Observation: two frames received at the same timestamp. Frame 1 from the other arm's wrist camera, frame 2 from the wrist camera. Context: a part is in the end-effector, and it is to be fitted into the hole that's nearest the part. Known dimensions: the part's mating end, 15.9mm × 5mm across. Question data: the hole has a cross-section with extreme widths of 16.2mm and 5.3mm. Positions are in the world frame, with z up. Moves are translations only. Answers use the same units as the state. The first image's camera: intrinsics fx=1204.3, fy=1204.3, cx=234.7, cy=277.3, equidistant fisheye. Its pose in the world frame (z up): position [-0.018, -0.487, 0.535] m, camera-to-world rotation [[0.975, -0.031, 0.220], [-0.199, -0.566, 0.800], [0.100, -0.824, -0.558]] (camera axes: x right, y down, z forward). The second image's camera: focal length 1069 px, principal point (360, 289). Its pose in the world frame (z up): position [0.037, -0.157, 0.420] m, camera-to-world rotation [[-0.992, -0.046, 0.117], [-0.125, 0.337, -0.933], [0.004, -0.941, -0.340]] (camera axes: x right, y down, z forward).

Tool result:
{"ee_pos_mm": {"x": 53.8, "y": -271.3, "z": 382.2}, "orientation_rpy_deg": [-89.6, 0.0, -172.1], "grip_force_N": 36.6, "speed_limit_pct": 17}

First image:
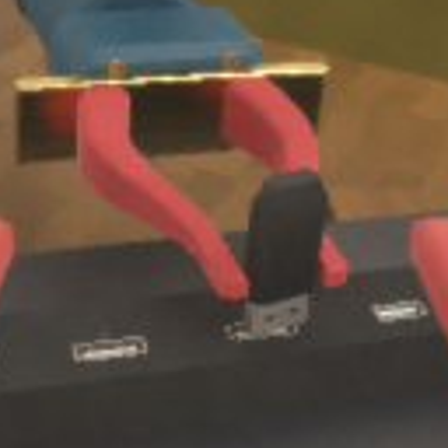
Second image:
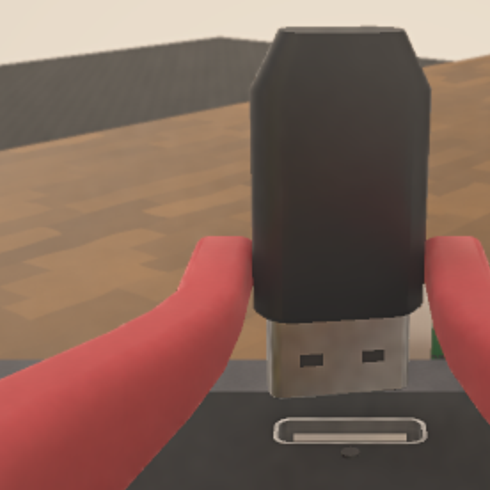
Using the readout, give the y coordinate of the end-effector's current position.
-271.3 mm

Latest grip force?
36.6 N
